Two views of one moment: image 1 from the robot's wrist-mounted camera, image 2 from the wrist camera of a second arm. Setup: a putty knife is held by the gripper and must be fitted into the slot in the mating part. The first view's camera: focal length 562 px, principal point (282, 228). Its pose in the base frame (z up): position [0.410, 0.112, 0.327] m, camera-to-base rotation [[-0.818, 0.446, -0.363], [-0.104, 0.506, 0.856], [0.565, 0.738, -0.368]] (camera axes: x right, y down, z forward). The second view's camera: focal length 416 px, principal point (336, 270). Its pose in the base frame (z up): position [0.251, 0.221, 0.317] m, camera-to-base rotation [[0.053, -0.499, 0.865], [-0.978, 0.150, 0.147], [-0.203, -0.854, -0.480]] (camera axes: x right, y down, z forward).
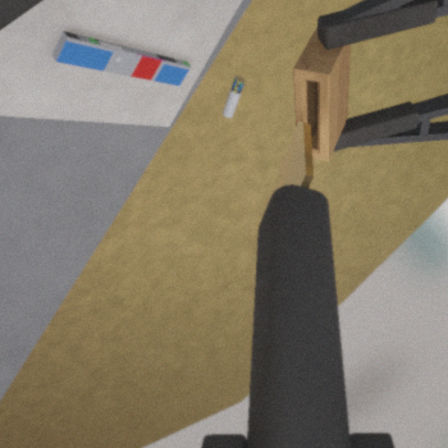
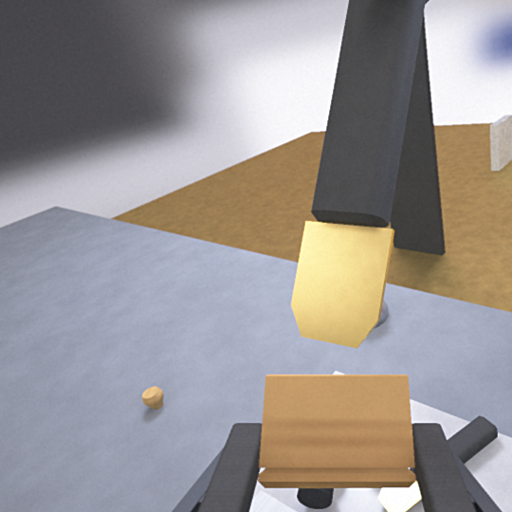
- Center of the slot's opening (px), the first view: (311, 118)
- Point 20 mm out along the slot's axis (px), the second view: (336, 302)
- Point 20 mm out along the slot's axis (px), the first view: (289, 164)
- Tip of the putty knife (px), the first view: (291, 144)
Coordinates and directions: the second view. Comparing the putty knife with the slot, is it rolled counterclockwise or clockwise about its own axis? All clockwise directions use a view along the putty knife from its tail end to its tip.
Clockwise
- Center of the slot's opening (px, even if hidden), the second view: (336, 378)
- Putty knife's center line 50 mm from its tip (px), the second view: (359, 161)
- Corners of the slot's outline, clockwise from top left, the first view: (305, 81), (316, 84), (317, 151), (307, 149)
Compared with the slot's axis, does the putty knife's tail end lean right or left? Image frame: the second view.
Right
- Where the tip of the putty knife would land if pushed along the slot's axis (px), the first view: (302, 122)
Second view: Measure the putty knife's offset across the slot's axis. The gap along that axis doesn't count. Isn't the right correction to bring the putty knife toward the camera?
Yes
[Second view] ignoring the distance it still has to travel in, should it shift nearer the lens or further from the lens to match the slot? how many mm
nearer the lens, 3.1 mm
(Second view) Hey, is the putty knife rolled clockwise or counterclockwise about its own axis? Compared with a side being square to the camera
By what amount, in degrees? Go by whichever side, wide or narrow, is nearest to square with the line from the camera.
Clockwise, 22°
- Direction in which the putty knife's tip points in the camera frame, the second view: [-0.17, 0.98, -0.08]
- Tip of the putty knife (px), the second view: (328, 342)
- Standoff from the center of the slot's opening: 10.0 mm
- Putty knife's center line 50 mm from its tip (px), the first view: (293, 264)
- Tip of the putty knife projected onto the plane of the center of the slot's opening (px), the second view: (328, 380)
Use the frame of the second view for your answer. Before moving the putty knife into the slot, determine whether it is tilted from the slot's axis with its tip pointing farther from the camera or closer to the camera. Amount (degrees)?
Farther, 21°
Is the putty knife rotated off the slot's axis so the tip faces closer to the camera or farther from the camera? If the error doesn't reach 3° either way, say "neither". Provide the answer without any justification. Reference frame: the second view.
Farther
